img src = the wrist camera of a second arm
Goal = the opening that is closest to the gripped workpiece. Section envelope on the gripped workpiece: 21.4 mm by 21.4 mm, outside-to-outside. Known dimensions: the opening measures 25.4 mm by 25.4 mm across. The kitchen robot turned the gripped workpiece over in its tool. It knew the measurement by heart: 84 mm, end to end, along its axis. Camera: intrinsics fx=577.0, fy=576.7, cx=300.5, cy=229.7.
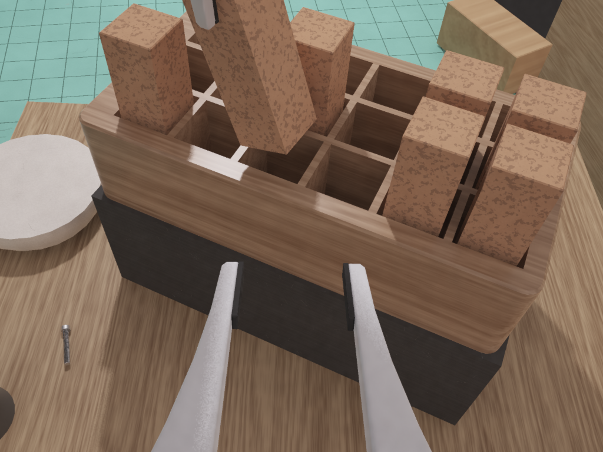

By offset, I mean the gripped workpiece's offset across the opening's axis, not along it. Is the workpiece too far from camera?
No
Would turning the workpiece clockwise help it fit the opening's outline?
No.
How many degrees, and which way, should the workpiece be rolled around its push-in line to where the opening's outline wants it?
7° counterclockwise.
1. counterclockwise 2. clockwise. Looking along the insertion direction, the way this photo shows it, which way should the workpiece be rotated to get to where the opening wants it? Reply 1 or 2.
1
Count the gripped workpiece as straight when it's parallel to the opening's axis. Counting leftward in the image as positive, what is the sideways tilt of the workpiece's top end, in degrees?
17°
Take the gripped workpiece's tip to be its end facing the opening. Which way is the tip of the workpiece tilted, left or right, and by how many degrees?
Right, 17 degrees
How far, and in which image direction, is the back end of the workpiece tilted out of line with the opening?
17° to the left
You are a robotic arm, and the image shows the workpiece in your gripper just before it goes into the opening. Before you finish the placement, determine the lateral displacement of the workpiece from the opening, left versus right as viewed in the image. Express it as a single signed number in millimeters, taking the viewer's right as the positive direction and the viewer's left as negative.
-1.2 mm
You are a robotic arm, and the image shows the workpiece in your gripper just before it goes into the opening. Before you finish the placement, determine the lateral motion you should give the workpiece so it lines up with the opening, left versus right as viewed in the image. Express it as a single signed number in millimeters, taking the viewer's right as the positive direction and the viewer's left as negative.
+1.2 mm
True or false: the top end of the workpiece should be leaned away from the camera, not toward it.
False
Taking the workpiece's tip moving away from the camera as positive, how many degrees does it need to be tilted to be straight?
8°
